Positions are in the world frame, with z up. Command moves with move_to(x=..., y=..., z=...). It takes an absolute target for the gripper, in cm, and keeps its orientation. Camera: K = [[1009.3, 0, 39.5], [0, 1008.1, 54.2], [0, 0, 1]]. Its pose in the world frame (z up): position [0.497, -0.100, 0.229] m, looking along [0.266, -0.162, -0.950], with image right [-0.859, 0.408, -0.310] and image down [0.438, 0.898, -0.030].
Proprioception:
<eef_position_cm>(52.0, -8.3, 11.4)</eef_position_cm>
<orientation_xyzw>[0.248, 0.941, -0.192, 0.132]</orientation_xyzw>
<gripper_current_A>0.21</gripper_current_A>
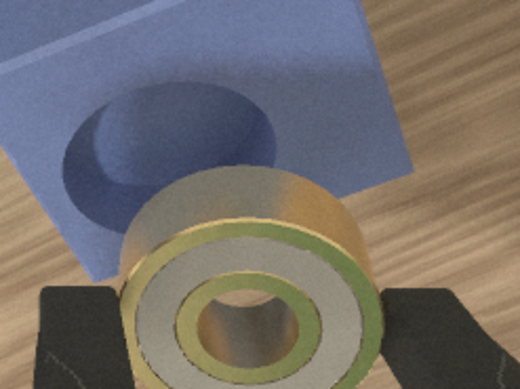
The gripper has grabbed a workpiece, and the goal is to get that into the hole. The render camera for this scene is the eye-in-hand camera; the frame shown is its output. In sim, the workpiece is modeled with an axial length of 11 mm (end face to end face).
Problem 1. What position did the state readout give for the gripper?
(52.0, -8.3, 11.4)
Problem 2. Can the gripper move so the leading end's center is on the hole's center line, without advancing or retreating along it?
move_to(x=52.6, y=-8.3, z=11.4)
